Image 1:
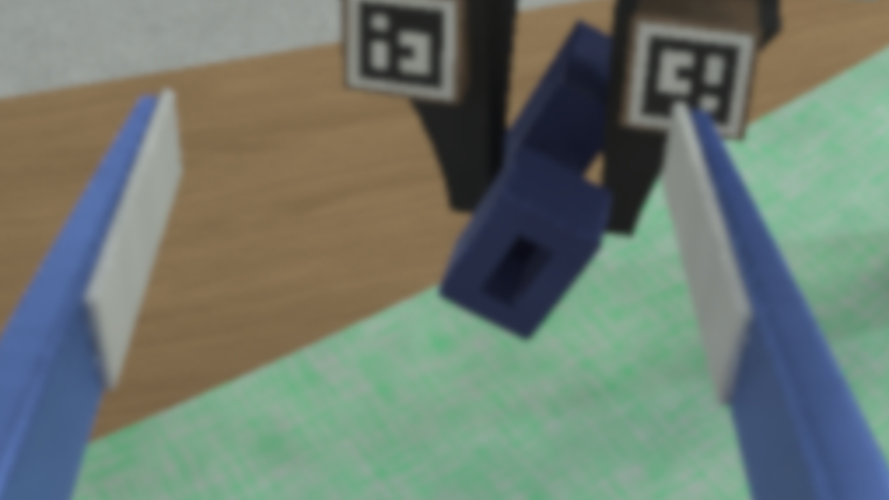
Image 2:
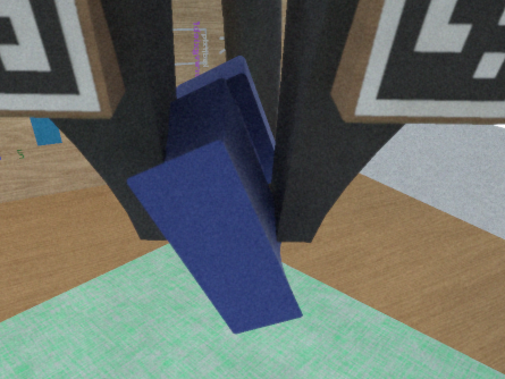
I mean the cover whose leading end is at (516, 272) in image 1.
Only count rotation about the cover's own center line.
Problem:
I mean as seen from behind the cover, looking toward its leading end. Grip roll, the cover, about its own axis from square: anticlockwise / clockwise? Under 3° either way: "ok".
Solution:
anticlockwise
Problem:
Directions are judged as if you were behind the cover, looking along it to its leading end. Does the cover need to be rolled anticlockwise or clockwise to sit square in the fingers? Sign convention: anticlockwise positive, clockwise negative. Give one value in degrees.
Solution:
-24.6
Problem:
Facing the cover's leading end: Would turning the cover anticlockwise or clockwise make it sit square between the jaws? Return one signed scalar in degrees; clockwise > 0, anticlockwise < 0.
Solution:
-24.6
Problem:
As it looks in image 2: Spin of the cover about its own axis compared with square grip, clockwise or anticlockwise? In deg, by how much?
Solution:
anticlockwise, 24.6°
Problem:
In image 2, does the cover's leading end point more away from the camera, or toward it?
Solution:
away
